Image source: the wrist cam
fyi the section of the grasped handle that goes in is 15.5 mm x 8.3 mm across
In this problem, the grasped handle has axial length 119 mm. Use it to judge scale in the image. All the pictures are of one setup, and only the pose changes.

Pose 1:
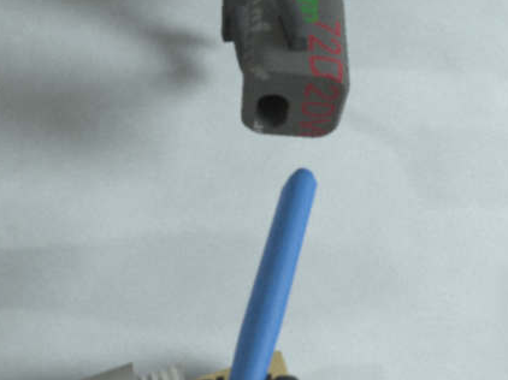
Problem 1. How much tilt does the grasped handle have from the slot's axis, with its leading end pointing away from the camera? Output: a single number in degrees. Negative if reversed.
1

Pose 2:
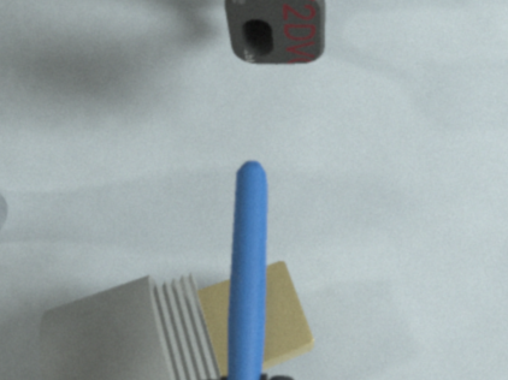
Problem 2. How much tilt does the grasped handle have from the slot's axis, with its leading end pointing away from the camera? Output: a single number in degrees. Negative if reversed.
0

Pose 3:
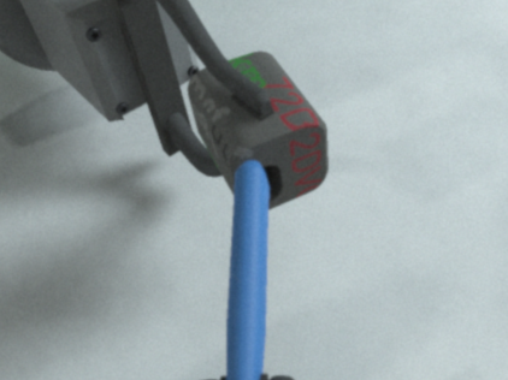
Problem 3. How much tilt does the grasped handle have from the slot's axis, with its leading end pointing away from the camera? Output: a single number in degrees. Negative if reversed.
-3

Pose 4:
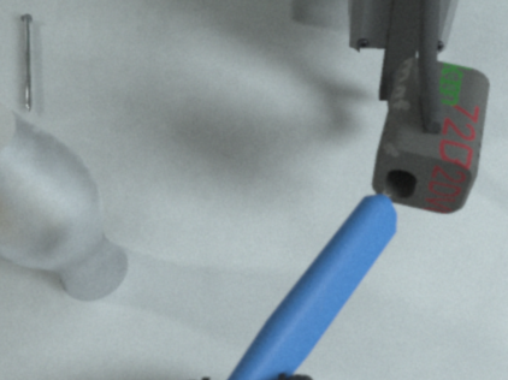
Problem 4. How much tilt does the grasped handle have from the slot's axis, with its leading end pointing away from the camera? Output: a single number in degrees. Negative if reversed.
1

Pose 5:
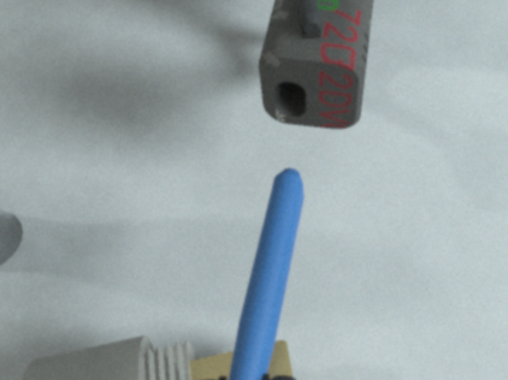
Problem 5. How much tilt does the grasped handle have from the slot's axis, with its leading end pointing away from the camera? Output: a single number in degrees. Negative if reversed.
2

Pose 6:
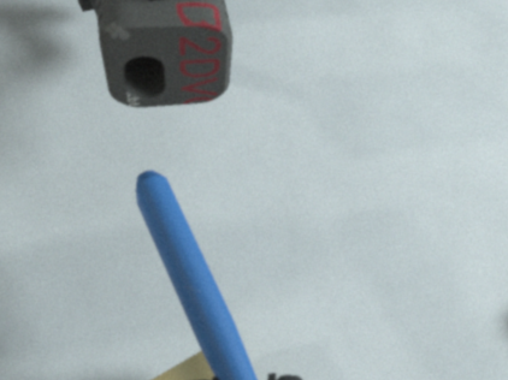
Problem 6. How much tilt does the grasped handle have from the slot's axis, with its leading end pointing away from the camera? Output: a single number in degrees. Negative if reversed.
-1

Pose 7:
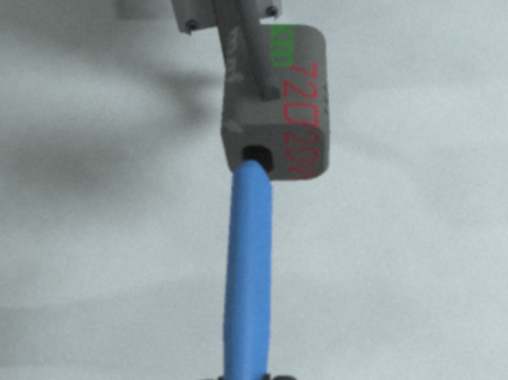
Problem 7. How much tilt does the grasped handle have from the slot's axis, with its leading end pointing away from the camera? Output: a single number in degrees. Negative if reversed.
0

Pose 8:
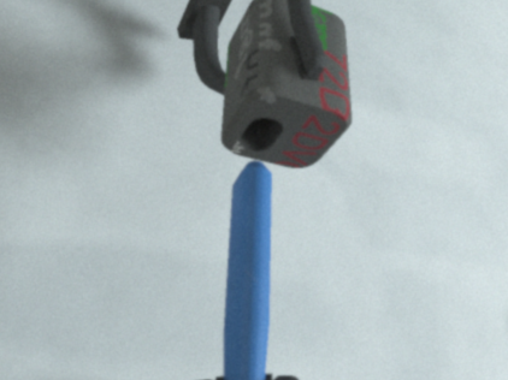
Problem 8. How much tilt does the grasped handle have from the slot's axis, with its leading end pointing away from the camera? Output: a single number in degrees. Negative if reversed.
0
